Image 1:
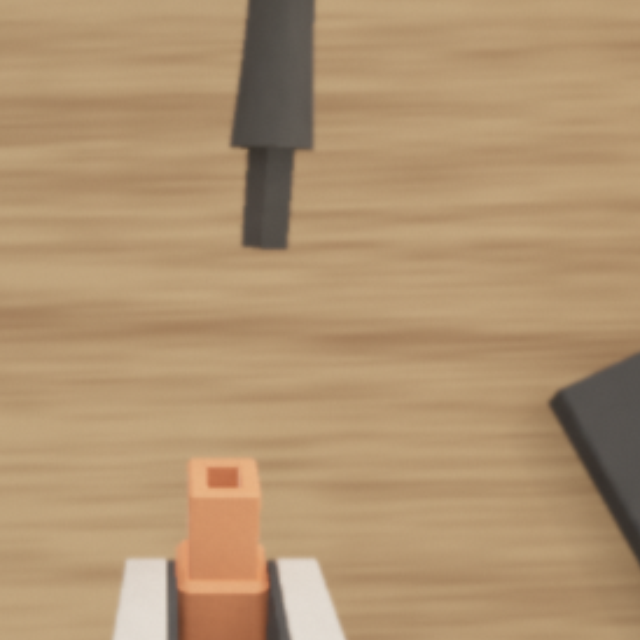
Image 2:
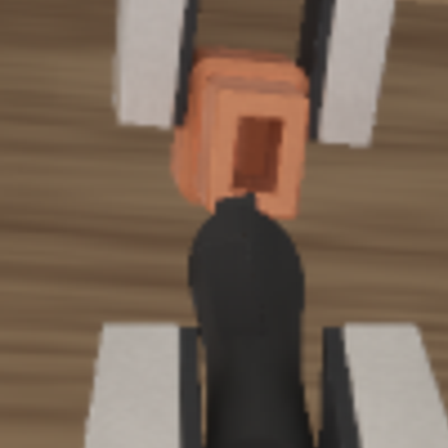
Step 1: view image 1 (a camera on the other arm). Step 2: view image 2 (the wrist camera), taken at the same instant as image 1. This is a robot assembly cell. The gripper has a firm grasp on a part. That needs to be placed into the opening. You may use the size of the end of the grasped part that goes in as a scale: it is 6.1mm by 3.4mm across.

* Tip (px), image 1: [263, 248]
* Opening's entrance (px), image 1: [223, 475]
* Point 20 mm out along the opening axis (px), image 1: [227, 320]
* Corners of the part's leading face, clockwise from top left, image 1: [240, 246], [266, 247], [287, 250], [260, 249]
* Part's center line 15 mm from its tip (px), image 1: [273, 111]
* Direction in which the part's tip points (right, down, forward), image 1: [-0.05, 0.95, 0.31]
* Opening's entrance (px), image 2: [258, 155]
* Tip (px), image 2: [242, 228]
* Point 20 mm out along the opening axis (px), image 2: [283, 192]
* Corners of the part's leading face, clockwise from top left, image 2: [214, 198], [254, 190], [269, 257], [229, 265]
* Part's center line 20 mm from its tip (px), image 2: [250, 327]
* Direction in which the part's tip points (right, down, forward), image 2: [-0.02, -0.47, 0.88]
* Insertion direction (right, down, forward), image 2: [-0.09, -0.29, 0.95]
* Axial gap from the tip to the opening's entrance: 2.8 cm
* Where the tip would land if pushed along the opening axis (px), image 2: [211, 173]
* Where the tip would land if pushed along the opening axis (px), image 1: [255, 469]
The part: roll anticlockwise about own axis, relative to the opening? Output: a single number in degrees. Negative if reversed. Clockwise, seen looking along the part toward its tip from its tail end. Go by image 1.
19
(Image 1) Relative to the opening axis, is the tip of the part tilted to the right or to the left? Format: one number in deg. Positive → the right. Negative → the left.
-2
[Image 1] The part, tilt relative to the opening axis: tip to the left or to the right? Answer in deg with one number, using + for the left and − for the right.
2
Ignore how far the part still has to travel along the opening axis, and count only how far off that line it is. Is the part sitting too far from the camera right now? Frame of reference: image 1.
Yes
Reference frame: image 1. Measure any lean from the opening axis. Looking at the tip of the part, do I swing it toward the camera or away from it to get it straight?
Away
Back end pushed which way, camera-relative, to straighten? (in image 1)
Toward the camera.
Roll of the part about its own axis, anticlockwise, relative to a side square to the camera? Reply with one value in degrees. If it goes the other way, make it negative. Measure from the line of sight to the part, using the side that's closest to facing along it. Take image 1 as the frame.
23
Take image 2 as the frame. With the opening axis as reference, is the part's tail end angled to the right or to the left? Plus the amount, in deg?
4 degrees left
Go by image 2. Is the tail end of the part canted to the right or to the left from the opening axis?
Left
